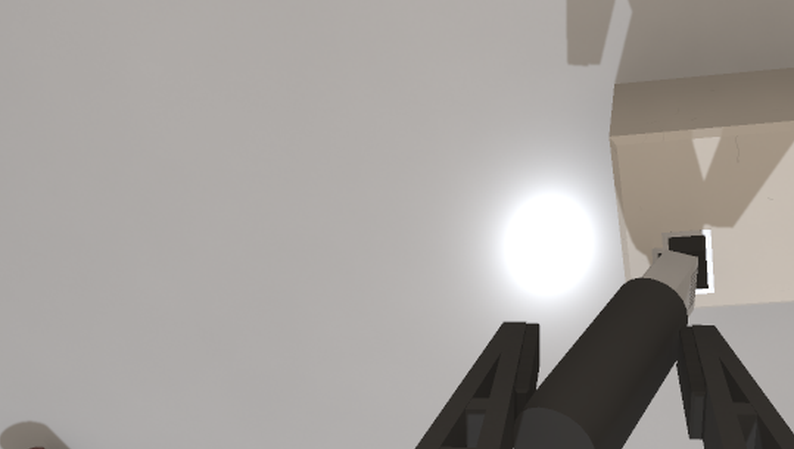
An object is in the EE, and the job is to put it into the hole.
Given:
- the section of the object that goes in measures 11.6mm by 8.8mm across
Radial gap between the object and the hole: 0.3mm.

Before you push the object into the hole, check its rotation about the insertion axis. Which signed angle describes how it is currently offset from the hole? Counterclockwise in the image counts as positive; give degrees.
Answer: -8°
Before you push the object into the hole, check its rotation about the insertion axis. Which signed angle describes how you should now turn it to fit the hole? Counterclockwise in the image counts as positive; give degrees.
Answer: +8°
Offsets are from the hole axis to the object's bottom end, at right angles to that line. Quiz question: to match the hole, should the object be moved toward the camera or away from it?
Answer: Toward it
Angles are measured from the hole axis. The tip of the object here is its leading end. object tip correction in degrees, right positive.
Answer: -21
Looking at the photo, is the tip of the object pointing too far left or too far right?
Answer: It's pointing too far right.
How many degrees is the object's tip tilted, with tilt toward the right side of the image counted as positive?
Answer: 21°
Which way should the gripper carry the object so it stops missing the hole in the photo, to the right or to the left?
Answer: It should carry it to the right.
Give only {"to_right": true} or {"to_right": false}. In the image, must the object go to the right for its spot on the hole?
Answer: {"to_right": true}
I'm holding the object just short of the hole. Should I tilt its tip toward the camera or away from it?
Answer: Toward the camera.
